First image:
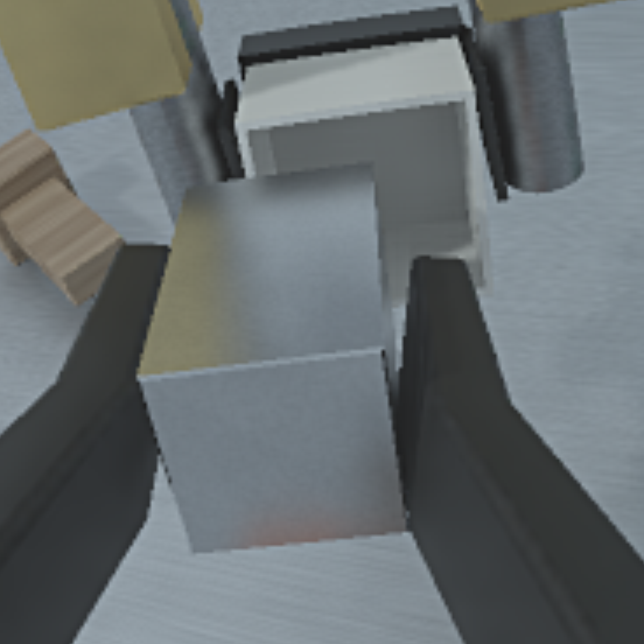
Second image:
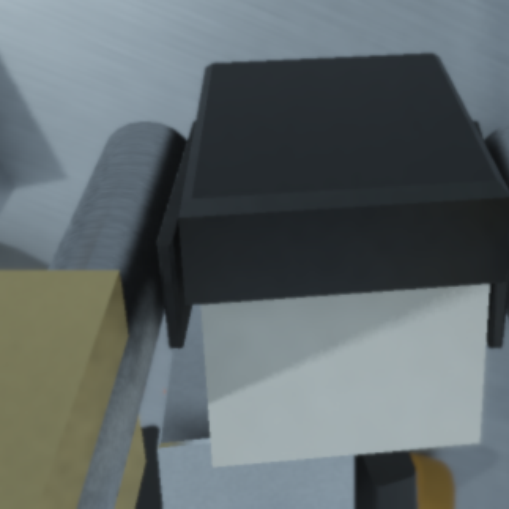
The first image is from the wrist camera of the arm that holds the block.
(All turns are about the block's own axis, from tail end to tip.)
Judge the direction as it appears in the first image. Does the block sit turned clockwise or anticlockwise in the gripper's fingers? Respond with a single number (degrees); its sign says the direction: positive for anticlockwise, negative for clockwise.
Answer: 11
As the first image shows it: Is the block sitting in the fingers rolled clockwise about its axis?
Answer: No
